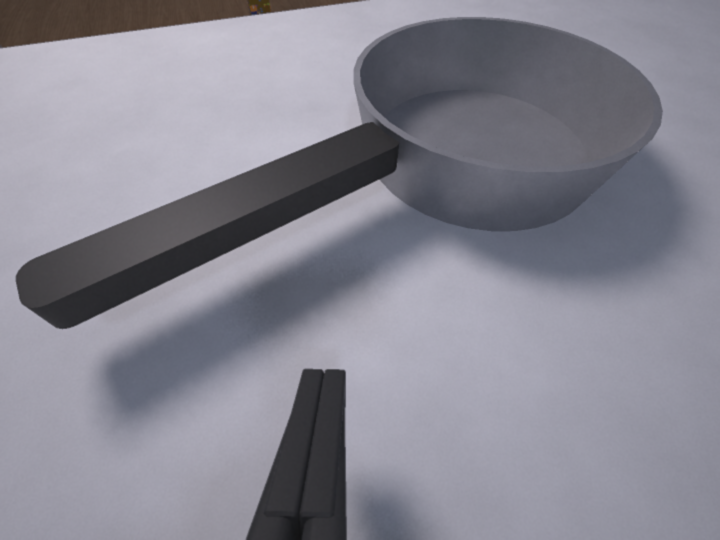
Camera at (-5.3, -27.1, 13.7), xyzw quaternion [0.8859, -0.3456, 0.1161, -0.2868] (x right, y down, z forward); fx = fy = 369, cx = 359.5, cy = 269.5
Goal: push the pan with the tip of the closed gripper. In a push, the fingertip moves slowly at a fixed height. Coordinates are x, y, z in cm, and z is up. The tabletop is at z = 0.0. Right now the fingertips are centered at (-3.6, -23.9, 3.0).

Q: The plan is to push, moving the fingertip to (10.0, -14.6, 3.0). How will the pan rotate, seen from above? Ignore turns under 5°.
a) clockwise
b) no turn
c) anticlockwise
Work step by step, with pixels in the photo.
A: The push goes from (324, 390) to (409, 96).
In the photo, it goes mostly up.
The center of mass is at (470, 133). Projected to the push's height, it's at (477, 109).
The push's line passes left of the center of mass.
Pushing up, left of the center of mass, turns it clockwise.
Answer: a

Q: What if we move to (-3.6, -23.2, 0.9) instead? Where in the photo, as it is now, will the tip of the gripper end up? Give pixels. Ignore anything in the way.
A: (316, 395)
